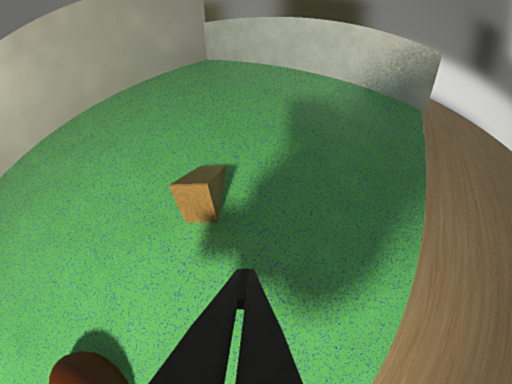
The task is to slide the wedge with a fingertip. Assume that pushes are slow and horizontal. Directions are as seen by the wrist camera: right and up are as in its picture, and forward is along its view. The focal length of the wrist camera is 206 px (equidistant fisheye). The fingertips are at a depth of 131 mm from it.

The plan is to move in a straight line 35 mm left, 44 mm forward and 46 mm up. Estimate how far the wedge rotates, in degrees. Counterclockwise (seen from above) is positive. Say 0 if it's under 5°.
0

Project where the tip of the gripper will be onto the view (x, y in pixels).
(207, 202)

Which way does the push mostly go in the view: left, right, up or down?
up

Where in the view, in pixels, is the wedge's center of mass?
(202, 188)

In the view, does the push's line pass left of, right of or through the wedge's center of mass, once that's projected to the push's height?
Through it
